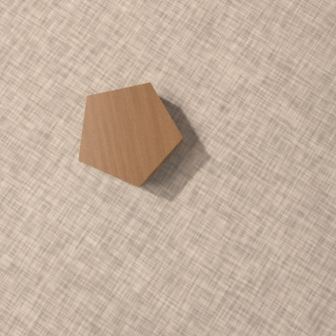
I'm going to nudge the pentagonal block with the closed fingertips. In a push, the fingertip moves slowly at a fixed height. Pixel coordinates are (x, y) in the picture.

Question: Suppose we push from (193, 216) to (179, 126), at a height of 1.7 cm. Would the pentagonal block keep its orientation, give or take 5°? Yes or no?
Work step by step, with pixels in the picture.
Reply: In the picture, it goes mostly up.
The center of mass is at (131, 135).
The push's line passes right of the center of mass.
Pushing up, right of the center of mass, turns it counterclockwise.
Answer: No
